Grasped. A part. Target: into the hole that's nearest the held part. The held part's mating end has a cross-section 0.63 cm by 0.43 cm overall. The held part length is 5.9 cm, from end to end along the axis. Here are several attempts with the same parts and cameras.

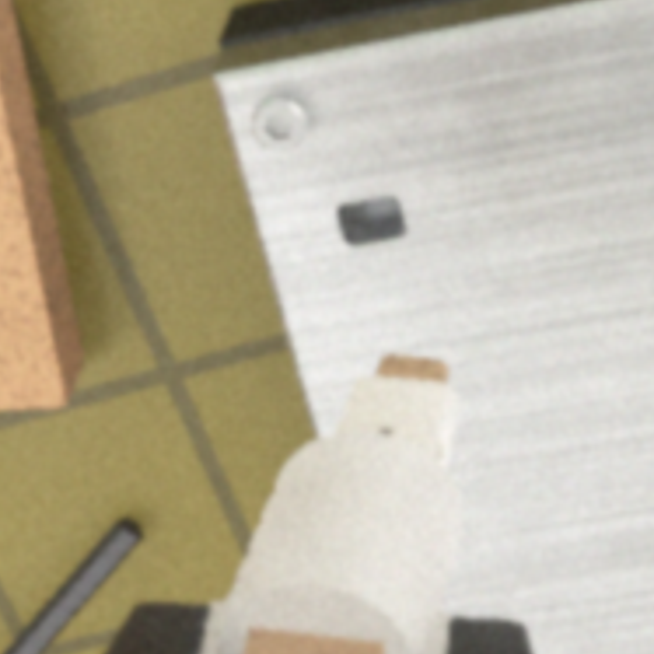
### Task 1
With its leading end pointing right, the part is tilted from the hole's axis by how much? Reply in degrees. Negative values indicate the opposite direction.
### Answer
6

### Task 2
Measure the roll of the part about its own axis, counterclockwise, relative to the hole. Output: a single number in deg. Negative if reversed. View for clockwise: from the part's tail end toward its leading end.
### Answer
-14

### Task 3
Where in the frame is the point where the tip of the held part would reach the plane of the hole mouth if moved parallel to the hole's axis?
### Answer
(428, 248)

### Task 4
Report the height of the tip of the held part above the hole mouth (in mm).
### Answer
27.3 mm

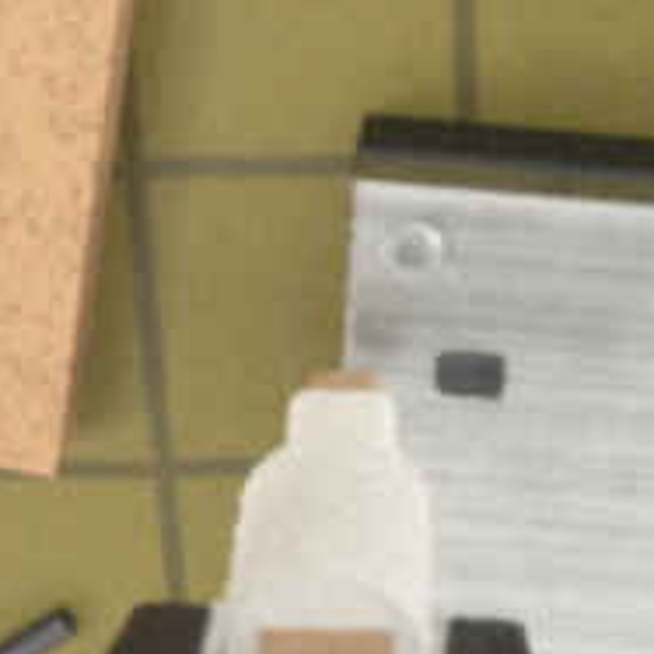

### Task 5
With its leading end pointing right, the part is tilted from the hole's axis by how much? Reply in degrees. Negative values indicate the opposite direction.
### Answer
-2

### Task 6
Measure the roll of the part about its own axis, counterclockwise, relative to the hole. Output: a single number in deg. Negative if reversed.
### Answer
2

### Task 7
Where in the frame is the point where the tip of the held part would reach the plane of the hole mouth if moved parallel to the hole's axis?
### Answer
(349, 366)

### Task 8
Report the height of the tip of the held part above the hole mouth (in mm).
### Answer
5.9 mm

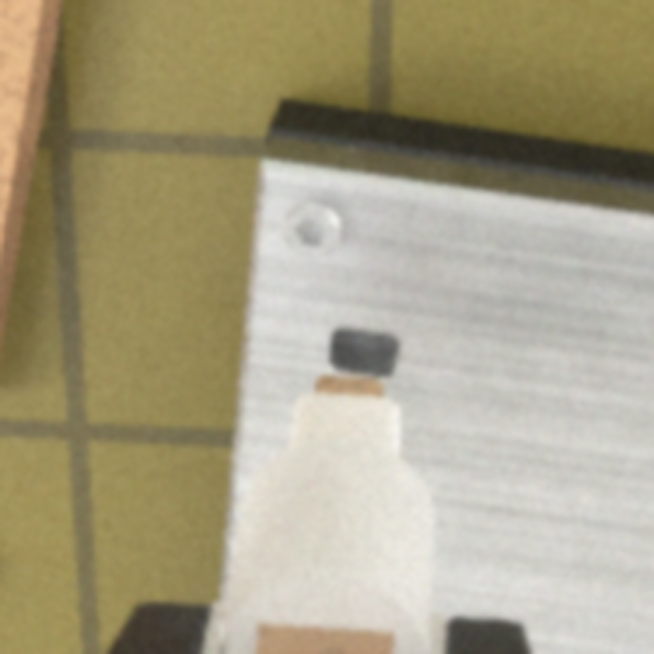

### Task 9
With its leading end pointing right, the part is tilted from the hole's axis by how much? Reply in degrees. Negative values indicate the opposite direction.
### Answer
-3

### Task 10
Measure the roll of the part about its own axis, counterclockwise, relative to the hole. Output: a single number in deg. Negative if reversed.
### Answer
3

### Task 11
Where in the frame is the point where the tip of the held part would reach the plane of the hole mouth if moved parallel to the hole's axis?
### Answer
(362, 338)

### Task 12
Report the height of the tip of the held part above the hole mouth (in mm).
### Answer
14.4 mm

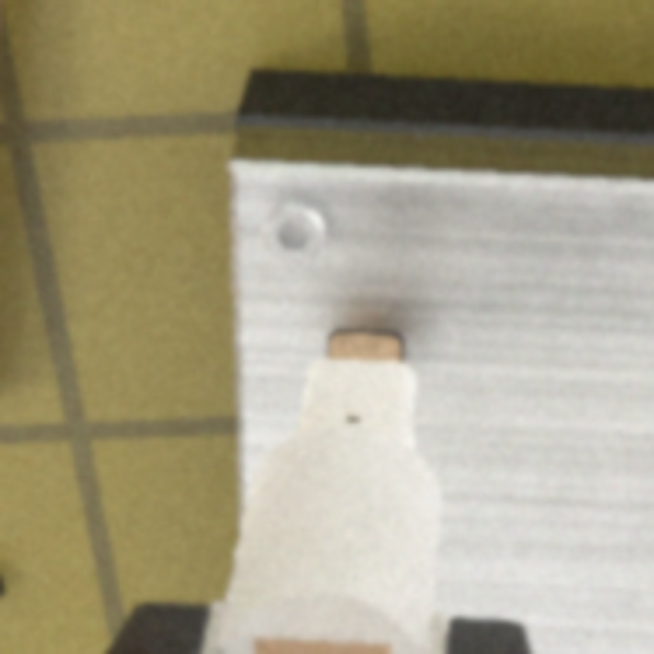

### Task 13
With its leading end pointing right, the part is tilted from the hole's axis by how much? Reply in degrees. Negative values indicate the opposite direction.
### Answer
0

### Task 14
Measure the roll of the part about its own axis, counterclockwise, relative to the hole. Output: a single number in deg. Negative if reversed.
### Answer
0

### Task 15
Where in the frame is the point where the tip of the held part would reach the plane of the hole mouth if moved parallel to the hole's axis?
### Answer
(365, 354)

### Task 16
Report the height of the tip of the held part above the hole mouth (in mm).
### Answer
0.2 mm

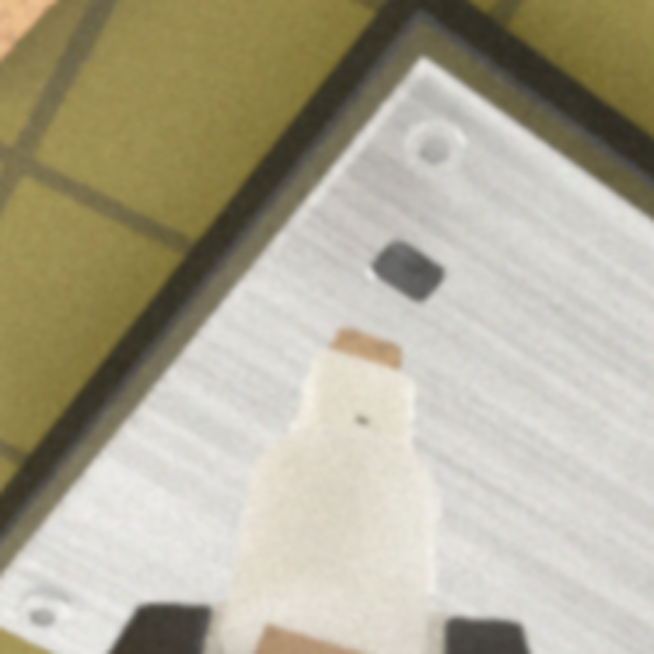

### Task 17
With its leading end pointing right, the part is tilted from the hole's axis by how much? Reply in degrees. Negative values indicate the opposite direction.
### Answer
4

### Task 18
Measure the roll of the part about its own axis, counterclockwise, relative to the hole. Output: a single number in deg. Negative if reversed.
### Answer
18

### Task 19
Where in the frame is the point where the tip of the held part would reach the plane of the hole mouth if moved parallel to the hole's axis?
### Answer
(364, 288)

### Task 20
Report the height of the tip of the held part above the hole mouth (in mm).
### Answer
11.4 mm

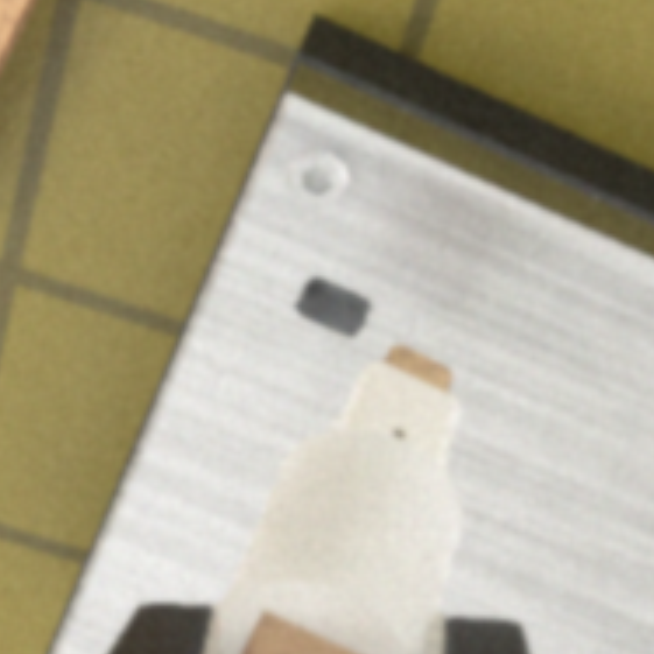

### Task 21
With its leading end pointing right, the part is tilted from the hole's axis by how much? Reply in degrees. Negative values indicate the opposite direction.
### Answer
4

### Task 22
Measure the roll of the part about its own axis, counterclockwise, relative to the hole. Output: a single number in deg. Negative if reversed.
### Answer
-1

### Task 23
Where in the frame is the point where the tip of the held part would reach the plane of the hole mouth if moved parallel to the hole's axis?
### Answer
(427, 314)

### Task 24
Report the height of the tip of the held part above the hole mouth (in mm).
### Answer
11.5 mm

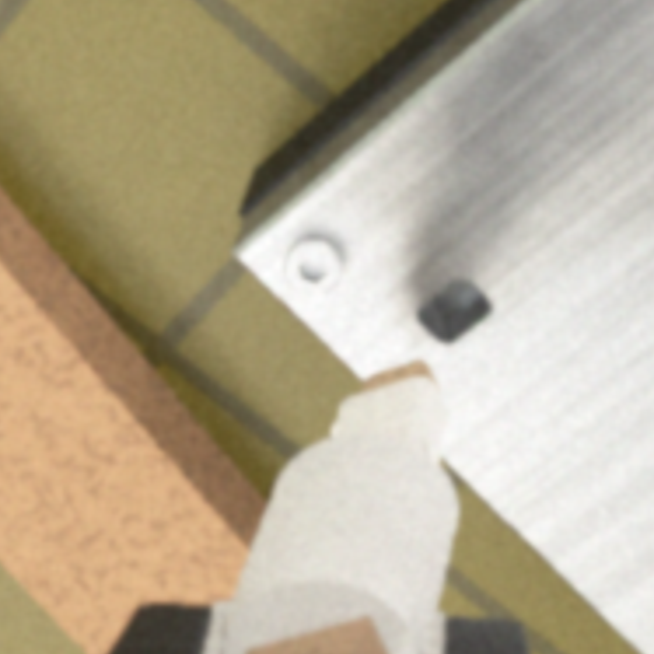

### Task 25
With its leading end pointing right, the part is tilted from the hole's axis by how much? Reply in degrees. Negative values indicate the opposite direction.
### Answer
3

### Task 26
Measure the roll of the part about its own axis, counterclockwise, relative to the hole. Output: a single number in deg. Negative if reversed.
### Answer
-20

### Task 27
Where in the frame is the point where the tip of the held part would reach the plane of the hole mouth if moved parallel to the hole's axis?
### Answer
(410, 345)

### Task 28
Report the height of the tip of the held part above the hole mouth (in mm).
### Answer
7.9 mm

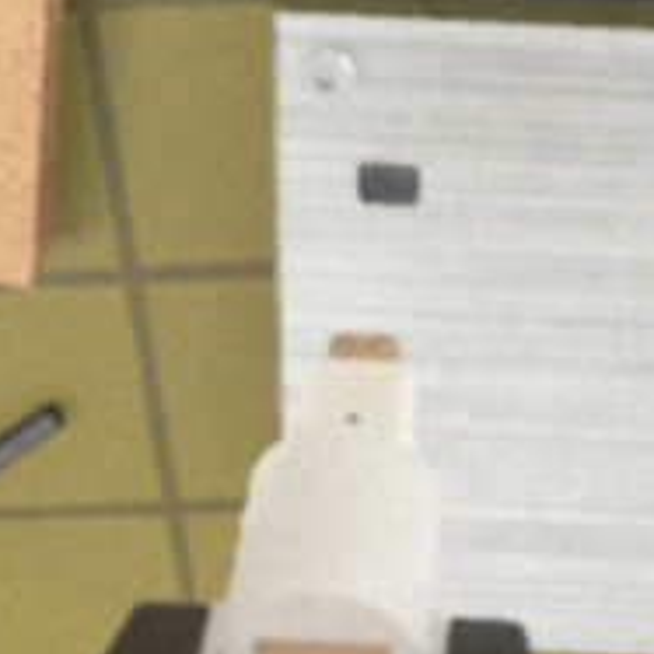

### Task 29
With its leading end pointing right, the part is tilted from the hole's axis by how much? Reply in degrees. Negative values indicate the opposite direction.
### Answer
0

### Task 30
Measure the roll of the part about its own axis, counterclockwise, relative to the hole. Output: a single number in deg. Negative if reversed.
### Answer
0

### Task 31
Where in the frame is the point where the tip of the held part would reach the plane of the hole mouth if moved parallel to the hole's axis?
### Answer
(388, 185)

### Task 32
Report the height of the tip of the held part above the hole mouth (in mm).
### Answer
35.4 mm
